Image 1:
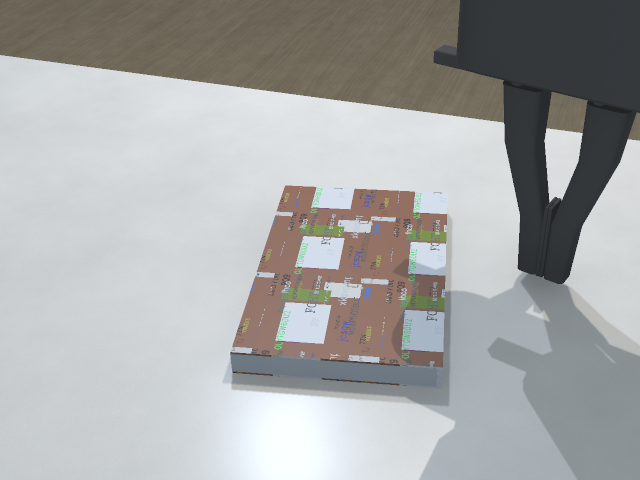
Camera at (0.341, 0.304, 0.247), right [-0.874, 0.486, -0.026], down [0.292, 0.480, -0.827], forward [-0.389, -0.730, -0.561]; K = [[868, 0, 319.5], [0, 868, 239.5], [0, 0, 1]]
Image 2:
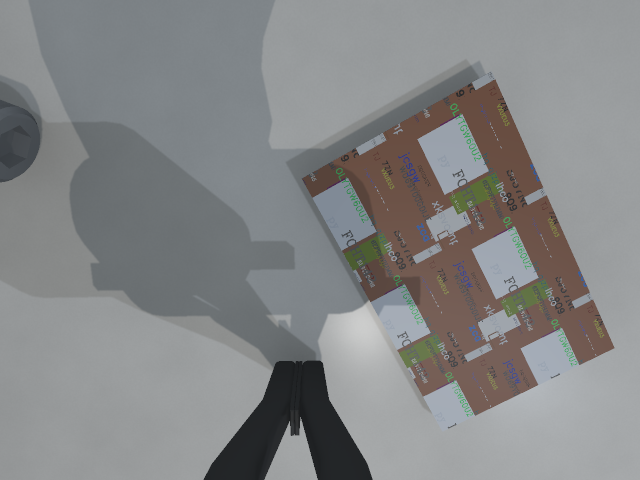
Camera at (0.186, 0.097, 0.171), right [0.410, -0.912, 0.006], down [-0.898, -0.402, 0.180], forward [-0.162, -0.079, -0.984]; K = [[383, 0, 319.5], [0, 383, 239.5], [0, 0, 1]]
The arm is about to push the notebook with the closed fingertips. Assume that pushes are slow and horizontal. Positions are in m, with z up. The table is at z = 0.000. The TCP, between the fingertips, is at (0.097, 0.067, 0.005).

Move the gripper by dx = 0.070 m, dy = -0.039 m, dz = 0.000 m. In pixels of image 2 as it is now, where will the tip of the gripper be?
(442, 272)

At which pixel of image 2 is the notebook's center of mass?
(460, 263)

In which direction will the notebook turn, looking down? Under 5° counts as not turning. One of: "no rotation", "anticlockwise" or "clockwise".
no rotation

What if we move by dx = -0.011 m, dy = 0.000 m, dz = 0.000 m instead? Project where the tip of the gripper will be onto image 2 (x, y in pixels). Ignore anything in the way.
(289, 391)
